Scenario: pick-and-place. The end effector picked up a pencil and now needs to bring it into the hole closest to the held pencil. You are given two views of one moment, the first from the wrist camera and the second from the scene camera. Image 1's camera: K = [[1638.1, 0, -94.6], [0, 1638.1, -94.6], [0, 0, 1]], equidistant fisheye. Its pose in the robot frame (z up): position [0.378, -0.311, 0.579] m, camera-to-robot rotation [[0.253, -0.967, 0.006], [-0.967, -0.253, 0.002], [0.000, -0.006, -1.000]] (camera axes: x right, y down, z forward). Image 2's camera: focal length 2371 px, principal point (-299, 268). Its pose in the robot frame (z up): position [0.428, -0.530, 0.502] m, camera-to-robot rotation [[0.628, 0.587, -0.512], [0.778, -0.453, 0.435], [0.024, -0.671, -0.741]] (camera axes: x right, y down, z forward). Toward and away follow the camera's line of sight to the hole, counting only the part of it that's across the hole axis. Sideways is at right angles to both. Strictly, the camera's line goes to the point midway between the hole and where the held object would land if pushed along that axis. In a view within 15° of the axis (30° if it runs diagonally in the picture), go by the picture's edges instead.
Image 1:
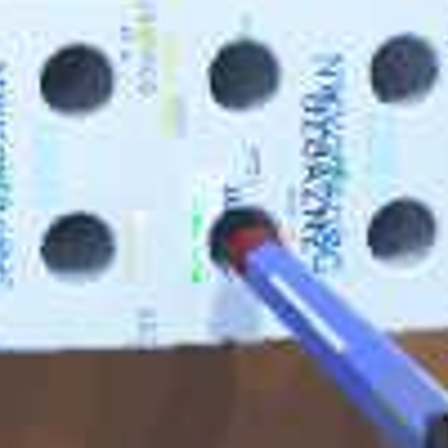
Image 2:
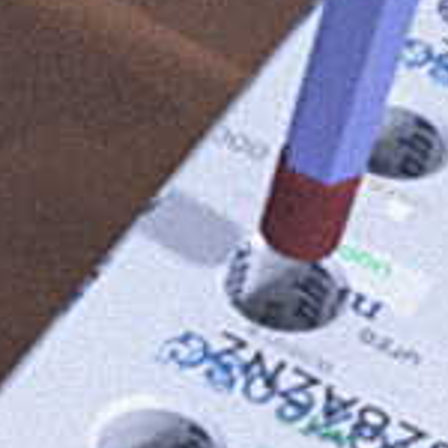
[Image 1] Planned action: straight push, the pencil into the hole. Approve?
Yes. It's lined up and straight, so slide it straight in.
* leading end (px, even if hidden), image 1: (253, 252)
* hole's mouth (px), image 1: (244, 244)
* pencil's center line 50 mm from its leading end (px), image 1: (331, 329)
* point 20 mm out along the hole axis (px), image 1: (271, 270)
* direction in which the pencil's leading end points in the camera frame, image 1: [0.00, 0.01, 1.00]
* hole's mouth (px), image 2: (282, 282)
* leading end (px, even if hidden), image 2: (297, 238)
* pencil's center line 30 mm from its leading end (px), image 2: (367, 15)
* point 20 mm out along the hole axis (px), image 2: (325, 145)
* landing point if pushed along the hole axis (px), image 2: (284, 283)
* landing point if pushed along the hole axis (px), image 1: (244, 243)
